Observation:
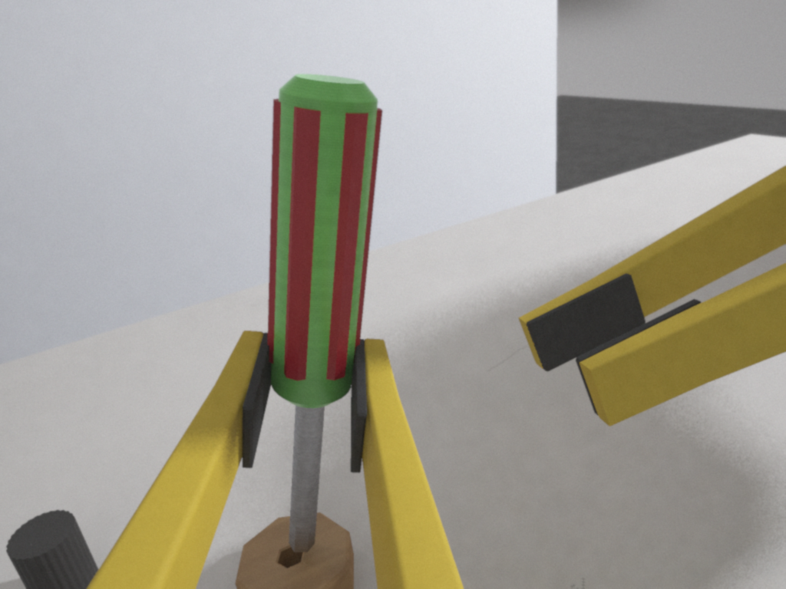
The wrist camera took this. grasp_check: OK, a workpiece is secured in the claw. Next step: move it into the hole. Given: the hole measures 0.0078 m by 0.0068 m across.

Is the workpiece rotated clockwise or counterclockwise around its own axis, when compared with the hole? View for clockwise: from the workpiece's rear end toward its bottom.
clockwise

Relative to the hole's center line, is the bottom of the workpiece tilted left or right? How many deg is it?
12.1° left
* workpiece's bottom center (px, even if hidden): (301,544)
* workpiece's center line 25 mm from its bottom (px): (305,476)
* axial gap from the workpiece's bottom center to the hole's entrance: 2.8 mm
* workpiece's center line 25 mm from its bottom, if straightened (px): (285,477)
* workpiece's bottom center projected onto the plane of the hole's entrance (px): (303,551)
